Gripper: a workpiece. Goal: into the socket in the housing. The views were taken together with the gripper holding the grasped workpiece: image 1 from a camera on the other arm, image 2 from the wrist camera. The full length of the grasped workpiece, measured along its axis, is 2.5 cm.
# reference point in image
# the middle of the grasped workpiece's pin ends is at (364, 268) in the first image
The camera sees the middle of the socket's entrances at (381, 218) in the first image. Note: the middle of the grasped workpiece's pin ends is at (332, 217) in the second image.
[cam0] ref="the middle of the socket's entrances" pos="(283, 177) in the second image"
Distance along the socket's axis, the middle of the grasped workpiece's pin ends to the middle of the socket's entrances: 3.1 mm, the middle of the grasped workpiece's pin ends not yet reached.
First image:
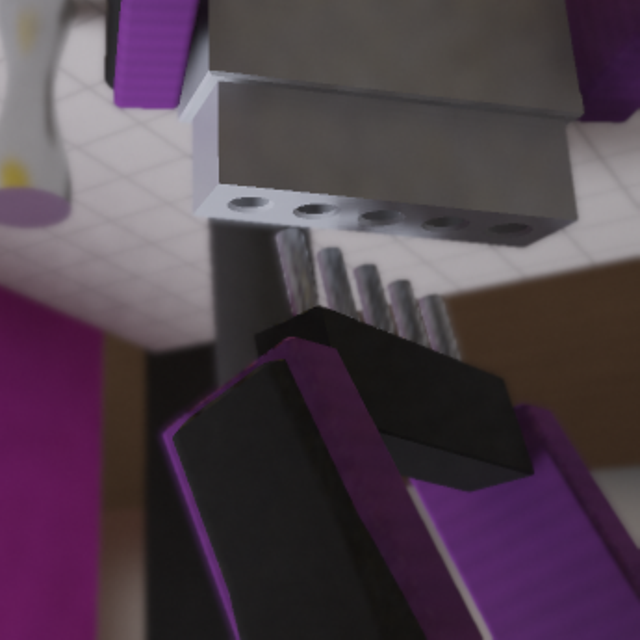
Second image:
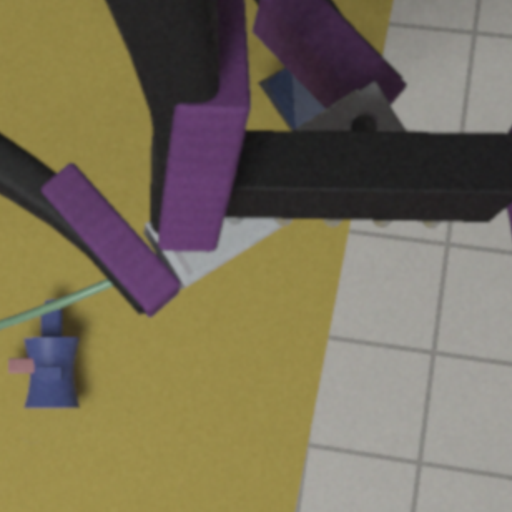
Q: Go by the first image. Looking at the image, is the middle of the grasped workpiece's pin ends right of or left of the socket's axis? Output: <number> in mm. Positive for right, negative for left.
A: -2
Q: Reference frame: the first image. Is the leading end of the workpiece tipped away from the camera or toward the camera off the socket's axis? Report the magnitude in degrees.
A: Away, 8 deg
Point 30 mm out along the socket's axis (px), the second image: (322, 143)
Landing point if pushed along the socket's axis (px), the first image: (363, 245)
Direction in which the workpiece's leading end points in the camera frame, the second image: [0.07, 0.23, 0.97]
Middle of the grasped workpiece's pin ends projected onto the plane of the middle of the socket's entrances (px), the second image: (327, 219)
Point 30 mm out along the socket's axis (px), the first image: (398, 481)
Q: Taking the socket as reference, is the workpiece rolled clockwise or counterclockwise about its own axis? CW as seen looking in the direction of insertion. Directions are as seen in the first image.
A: Clockwise
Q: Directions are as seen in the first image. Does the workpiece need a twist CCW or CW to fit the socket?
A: It needs a 34° twist CCW.
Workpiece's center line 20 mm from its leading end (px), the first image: (405, 422)
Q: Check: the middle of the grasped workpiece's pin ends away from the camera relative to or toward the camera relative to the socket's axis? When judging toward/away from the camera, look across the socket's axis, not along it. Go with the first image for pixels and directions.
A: Away
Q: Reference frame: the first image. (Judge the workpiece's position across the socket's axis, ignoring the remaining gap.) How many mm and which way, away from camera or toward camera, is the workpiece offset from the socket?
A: 10 mm away from the camera.
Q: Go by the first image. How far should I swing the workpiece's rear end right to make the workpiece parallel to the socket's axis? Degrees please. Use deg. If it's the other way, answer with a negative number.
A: -10
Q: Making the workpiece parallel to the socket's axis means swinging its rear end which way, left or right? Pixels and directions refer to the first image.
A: Left
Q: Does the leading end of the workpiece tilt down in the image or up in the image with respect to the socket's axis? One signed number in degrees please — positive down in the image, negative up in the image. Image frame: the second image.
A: 13
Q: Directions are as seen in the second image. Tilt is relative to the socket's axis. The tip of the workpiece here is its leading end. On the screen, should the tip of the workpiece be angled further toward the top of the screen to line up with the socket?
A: Yes
